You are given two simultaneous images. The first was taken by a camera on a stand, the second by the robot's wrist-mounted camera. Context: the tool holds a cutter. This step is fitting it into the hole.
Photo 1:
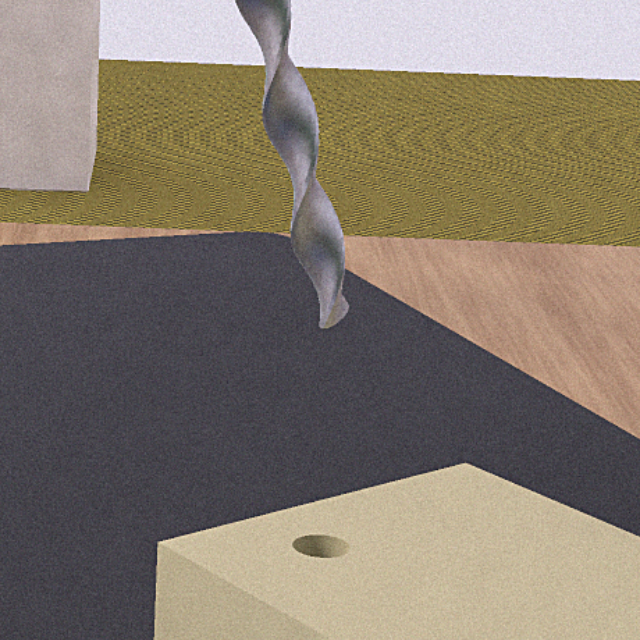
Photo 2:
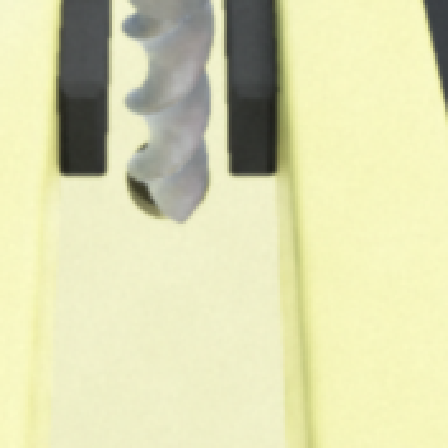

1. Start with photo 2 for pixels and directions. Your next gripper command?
Tilt the cutter's rear end 19° toward the bottom of the picture, pivoting on its leading end. Shift the cutter 0.1 cm toward the bottom of the picture. Then push it straight in.

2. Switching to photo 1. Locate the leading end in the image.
[334, 315]

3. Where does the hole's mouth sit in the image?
[321, 546]

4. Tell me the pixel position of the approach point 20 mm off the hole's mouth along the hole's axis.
[332, 375]

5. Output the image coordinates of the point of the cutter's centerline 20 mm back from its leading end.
[296, 147]

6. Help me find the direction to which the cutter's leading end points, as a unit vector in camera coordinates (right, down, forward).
[0.23, 0.85, 0.47]

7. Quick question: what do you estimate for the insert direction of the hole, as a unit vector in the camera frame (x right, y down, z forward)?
[-0.04, 0.95, 0.30]

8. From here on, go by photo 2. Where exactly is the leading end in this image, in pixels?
[167, 187]

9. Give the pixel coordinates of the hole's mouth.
[168, 177]

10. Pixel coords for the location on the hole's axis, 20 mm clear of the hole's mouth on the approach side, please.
[171, 191]

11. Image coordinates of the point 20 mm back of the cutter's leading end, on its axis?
[167, 95]

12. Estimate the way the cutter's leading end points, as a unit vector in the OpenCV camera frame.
[0.00, 0.40, 0.92]

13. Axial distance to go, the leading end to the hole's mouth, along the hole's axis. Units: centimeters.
2.7 cm

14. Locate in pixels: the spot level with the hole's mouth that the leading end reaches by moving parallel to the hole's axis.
[163, 170]

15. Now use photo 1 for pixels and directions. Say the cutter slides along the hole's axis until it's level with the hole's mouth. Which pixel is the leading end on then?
[319, 548]
